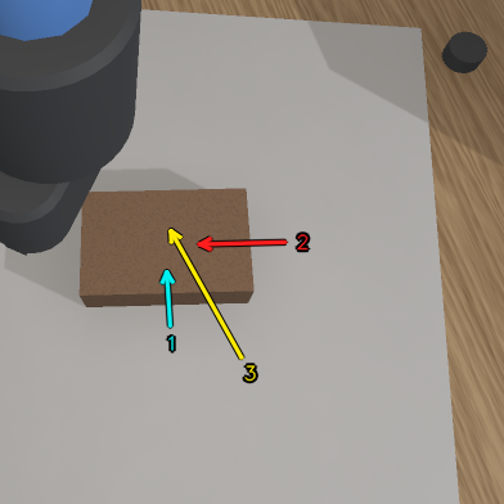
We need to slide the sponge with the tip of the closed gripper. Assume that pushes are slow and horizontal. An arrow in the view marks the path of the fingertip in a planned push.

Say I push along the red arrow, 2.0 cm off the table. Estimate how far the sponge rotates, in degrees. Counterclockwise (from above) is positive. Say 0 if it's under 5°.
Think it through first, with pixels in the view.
The push goes from (285, 242) to (199, 244).
In the view, it goes mostly left.
The center of mass is at (165, 248).
The push's line passes through the center of mass.
Pushing left, through the center of mass, slides it with almost no turn.
Answer: 0
